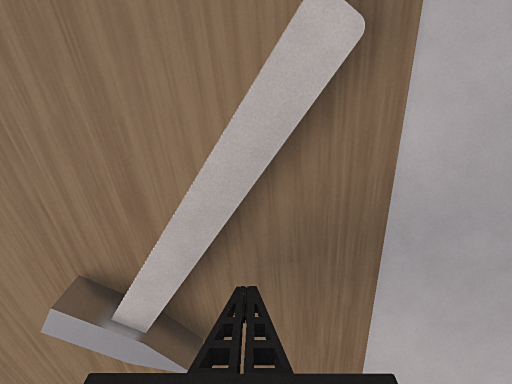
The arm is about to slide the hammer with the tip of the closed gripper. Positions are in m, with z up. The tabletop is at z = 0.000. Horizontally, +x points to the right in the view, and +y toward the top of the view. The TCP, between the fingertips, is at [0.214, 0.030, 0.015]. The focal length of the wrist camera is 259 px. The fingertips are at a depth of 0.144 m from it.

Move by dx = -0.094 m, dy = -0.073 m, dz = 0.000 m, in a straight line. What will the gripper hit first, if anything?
The hammer

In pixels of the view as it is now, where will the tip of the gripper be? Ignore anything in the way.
[113, 363]

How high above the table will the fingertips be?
0.015 m

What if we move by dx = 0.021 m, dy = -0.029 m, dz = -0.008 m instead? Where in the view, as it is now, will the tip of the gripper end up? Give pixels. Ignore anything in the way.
[280, 312]

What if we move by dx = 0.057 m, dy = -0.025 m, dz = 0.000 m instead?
[341, 320]
